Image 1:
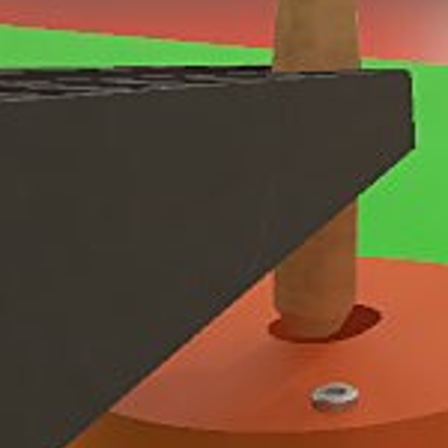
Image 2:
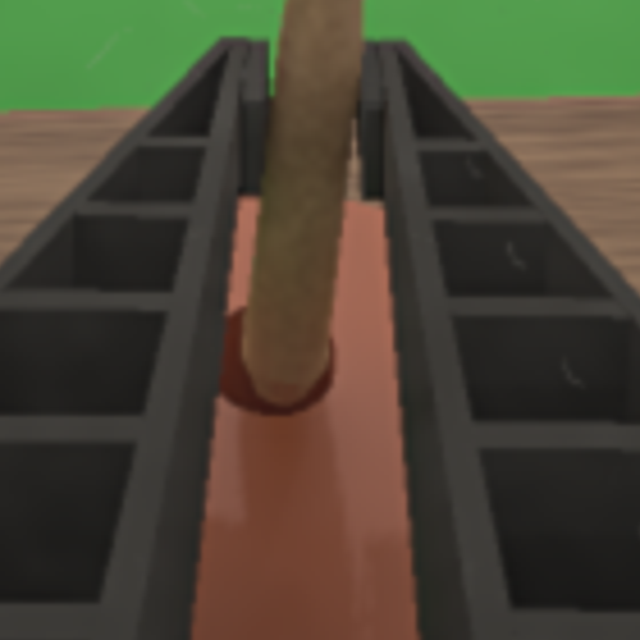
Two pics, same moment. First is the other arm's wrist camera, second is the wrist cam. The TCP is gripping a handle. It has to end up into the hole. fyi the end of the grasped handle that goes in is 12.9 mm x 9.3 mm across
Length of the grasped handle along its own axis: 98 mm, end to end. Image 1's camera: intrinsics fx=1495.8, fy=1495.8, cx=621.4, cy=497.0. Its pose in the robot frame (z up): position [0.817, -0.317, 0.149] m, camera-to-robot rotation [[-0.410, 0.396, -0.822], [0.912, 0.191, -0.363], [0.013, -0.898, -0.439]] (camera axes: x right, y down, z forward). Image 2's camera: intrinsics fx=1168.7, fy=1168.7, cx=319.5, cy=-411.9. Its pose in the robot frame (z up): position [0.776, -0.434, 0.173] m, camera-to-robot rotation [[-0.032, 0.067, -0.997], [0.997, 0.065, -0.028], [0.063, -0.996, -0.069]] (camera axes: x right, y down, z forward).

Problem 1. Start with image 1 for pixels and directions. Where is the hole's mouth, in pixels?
x=325, y=322

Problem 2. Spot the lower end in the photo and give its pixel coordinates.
x=314, y=329

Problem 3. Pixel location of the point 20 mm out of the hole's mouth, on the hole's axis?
x=314, y=182

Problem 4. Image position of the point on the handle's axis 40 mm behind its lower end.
x=317, y=30

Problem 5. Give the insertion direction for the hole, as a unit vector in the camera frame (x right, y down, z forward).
[-0.01, 0.90, 0.44]

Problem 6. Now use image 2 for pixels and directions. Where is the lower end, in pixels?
x=281, y=379

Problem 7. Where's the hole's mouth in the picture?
x=272, y=355

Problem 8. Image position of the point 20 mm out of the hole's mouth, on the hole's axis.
x=283, y=184

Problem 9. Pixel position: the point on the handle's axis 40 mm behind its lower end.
x=323, y=14

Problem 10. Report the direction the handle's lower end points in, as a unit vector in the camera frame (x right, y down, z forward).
[-0.11, 0.99, 0.00]

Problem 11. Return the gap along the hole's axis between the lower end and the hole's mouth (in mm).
0 mm

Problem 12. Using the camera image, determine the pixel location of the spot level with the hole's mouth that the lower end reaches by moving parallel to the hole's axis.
x=280, y=383

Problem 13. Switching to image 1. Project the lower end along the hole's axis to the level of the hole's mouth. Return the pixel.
x=315, y=332

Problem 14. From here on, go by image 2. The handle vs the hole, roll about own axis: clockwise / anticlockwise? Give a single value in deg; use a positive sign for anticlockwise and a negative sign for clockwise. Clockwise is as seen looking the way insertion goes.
0

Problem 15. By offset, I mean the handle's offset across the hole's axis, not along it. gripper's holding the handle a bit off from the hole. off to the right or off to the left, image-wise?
to the right

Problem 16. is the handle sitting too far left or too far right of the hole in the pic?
too far right

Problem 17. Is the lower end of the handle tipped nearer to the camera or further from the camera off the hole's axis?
Nearer

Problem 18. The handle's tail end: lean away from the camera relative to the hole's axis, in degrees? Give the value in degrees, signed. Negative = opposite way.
4

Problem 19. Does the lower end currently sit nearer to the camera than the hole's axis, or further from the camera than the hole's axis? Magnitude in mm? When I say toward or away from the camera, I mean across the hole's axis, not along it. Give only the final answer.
Nearer, 4 mm

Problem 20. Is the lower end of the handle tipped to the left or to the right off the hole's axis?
Left

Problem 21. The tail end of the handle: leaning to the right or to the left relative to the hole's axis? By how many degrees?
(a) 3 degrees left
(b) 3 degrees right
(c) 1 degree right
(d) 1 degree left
b
